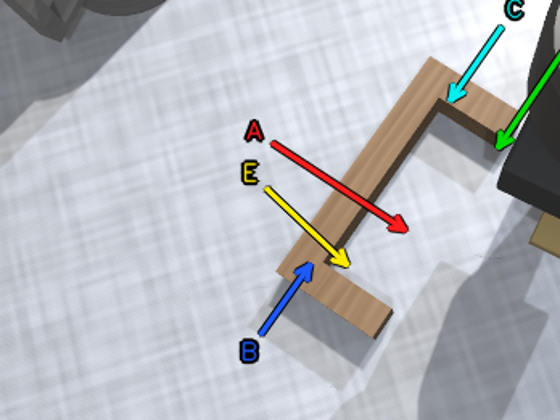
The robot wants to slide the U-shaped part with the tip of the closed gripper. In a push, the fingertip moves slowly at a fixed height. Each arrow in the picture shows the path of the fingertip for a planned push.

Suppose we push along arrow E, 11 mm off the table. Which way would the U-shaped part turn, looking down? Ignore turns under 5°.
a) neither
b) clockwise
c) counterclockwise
c
